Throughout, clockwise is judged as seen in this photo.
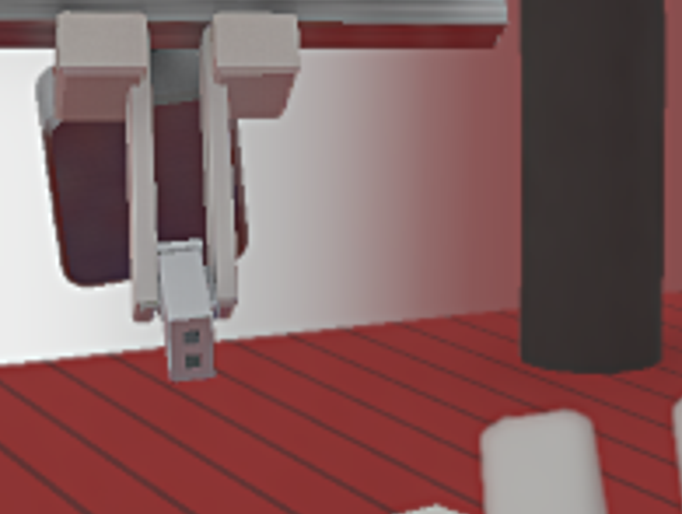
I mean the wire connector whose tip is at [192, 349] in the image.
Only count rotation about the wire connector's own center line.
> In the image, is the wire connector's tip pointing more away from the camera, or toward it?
Toward
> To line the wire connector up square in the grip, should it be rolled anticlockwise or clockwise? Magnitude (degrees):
Clockwise, 5°
